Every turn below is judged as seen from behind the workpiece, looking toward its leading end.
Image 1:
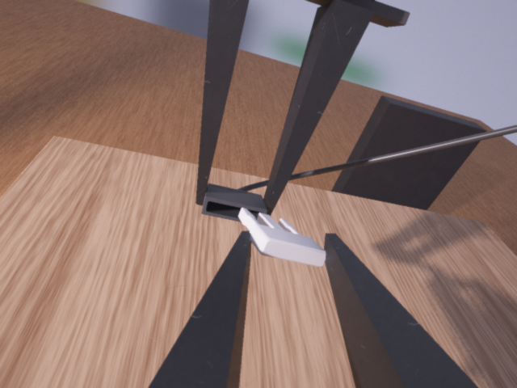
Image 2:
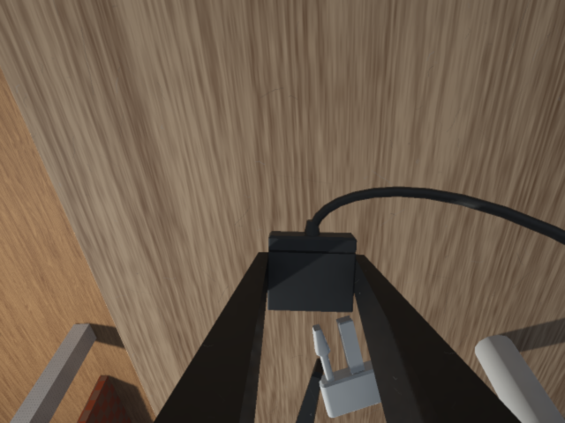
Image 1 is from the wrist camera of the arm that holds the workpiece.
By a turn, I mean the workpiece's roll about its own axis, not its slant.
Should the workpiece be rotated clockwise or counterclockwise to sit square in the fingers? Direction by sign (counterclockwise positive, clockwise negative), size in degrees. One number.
22.8
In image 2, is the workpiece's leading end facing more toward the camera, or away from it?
toward
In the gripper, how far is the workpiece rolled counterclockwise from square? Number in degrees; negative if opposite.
-22.8
